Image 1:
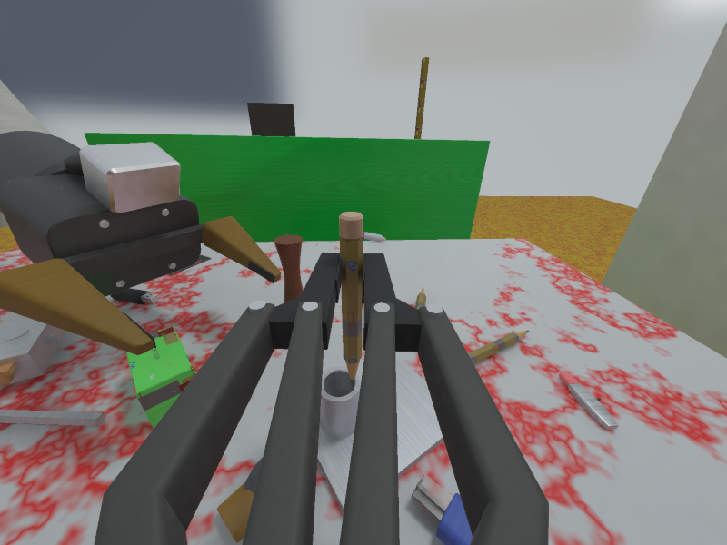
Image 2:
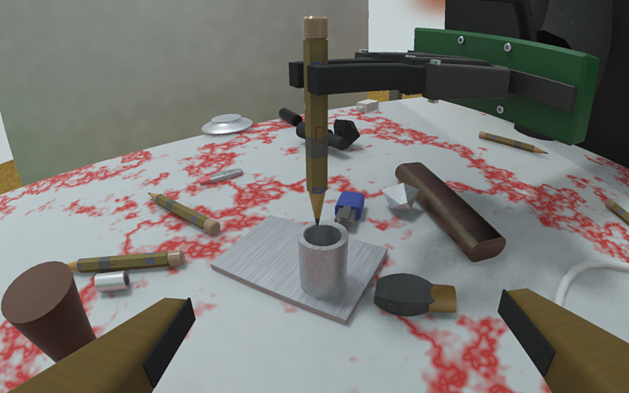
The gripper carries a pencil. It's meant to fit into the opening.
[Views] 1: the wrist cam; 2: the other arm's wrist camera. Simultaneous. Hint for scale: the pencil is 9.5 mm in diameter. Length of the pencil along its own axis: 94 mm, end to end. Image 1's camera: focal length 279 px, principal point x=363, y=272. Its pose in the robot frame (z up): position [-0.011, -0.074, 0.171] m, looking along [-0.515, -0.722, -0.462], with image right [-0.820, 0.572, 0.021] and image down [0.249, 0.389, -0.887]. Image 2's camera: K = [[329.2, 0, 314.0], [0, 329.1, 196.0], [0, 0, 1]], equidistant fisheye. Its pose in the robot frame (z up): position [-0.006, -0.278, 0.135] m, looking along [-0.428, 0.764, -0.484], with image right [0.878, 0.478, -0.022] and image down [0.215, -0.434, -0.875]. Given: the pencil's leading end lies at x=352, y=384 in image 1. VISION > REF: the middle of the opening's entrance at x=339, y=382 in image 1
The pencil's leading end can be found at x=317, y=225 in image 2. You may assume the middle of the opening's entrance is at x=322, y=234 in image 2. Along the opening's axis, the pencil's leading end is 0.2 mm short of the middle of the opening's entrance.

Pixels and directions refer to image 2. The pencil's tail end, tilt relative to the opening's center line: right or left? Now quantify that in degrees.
Right, 0.5°

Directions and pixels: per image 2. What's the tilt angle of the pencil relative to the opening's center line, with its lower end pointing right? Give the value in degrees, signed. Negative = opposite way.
-0.5

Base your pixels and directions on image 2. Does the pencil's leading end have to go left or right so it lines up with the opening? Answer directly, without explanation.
Right

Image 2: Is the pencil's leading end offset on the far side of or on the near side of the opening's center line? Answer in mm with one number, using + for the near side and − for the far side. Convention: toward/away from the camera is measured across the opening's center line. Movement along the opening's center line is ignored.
-7.1

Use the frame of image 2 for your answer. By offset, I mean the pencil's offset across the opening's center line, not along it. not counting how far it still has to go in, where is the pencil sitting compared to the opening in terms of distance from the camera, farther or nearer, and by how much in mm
farther, 7.1 mm

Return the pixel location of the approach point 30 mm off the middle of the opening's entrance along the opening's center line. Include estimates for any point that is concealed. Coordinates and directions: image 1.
x=337, y=340

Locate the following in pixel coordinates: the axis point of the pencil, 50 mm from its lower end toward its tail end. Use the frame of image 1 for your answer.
x=352, y=308

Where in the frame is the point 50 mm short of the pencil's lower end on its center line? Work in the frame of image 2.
x=316, y=124

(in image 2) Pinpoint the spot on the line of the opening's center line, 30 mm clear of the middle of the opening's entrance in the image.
x=322, y=175

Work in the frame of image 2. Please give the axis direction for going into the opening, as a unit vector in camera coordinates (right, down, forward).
[0.02, 0.88, 0.48]

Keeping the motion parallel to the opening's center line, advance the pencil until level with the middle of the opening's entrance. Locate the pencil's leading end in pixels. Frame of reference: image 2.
x=317, y=225

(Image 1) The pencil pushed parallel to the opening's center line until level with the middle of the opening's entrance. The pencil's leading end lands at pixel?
x=352, y=384

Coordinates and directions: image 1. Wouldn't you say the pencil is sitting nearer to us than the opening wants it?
Yes

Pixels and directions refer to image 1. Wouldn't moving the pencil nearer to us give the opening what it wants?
No

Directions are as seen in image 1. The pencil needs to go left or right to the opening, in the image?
Left

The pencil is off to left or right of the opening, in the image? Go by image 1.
Right
